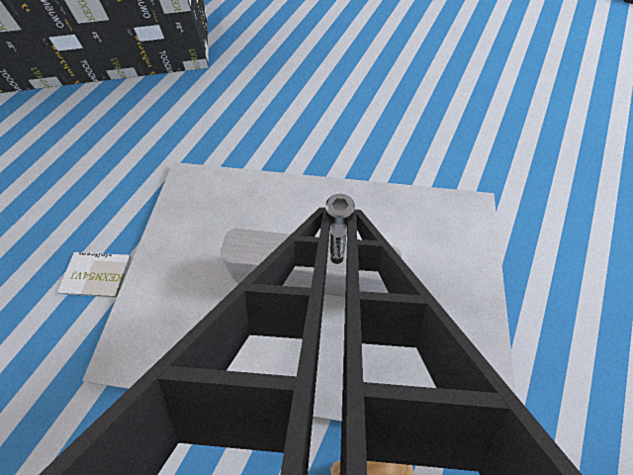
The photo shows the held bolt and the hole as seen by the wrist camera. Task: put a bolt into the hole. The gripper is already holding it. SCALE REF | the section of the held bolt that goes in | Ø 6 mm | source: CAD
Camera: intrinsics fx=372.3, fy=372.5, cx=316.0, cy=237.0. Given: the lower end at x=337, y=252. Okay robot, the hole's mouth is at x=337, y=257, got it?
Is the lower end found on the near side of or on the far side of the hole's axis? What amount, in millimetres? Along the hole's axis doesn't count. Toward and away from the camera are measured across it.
8.9 mm to the near side
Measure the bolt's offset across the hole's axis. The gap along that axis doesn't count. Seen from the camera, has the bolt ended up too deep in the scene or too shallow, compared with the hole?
Too shallow
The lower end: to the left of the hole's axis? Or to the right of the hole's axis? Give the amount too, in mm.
0.0 mm
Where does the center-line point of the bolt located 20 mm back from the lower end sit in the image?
x=338, y=226
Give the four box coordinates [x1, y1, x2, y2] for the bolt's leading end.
[330, 245, 344, 258]
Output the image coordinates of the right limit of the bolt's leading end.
x=344, y=252
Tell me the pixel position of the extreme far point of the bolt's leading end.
x=337, y=245
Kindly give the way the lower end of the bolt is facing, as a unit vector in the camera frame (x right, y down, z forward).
[0.02, 0.48, 0.88]
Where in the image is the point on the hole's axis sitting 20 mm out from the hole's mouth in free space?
x=338, y=236
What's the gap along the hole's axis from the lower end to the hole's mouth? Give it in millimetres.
23.6 mm
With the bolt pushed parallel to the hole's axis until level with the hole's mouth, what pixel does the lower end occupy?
x=335, y=275
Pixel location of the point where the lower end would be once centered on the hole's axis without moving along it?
x=338, y=232
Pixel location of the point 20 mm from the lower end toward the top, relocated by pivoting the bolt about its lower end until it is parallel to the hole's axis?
x=338, y=226
